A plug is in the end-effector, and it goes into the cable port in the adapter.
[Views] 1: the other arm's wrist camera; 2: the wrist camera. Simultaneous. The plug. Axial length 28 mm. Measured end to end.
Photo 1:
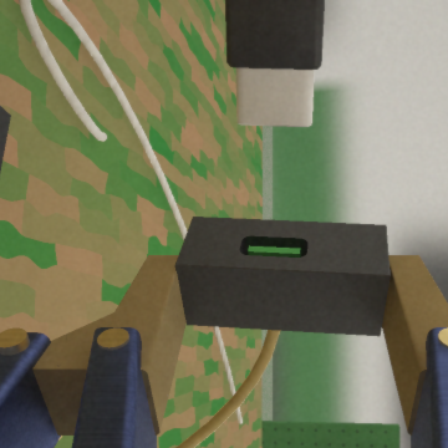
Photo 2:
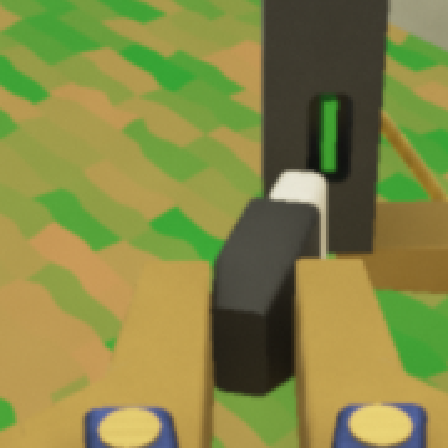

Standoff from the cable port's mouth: 22.4 mm
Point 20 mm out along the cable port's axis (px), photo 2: (340, 211)
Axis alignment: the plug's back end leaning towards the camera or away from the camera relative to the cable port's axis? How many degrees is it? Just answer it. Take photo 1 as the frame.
Away, 15°
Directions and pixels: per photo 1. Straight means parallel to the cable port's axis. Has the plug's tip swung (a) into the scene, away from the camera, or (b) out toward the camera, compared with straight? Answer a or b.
b
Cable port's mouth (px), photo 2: (329, 139)
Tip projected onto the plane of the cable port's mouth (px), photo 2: (295, 138)
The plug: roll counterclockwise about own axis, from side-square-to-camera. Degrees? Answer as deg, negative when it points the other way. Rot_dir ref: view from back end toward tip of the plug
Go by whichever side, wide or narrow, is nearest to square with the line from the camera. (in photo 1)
-5
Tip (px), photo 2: (303, 220)
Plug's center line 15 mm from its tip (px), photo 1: (275, 21)
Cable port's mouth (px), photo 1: (274, 246)
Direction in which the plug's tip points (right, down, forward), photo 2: [0.27, -0.60, 0.76]
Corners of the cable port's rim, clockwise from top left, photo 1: (242, 235), (308, 238), (306, 258), (238, 254)
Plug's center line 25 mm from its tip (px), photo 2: (246, 338)
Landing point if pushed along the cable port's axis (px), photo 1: (277, 232)
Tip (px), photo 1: (274, 123)
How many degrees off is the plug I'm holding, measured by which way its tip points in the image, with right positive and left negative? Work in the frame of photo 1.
-2°
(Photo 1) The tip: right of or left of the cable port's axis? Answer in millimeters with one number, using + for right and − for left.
+0.8
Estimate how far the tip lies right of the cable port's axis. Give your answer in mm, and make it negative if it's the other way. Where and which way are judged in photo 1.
+0.8
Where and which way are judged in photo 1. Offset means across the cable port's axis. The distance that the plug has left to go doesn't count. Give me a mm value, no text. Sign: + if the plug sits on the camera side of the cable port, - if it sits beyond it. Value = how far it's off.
-4.5
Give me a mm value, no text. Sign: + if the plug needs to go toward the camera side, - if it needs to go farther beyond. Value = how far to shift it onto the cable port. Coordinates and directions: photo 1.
4.5
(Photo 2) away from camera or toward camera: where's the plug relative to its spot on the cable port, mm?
toward camera, 0.8 mm
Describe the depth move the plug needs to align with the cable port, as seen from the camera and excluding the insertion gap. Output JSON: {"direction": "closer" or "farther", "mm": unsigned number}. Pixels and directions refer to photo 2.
{"direction": "farther", "mm": 0.8}
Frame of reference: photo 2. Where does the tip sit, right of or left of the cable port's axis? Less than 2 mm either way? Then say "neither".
Left
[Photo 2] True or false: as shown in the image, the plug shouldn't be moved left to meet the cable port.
True
